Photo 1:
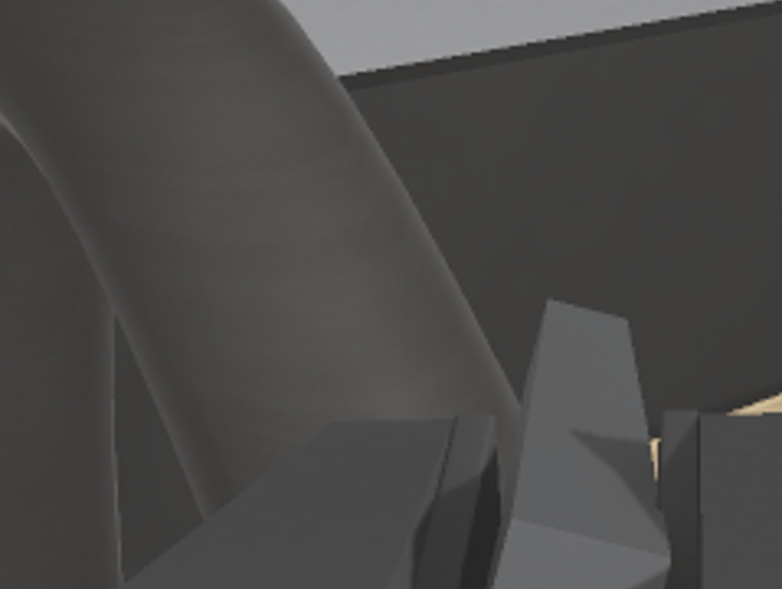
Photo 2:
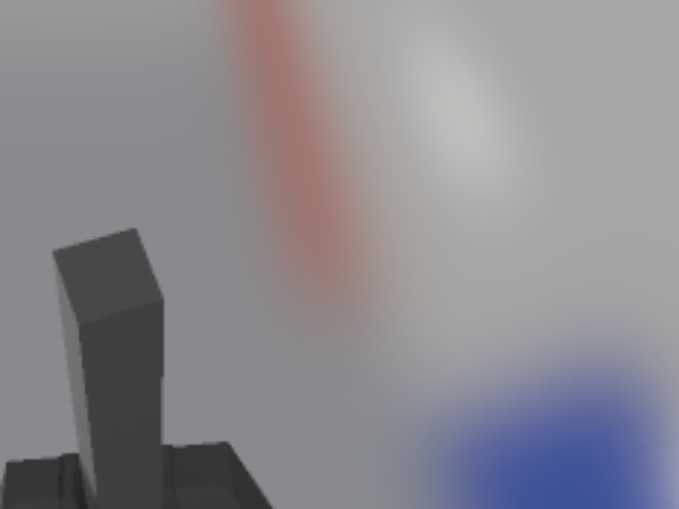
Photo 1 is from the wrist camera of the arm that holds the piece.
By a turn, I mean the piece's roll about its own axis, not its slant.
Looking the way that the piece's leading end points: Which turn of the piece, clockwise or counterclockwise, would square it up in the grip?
counterclockwise
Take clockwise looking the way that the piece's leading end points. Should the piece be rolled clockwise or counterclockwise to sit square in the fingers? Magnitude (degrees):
counterclockwise, 16°
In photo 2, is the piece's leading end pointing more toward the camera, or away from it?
toward
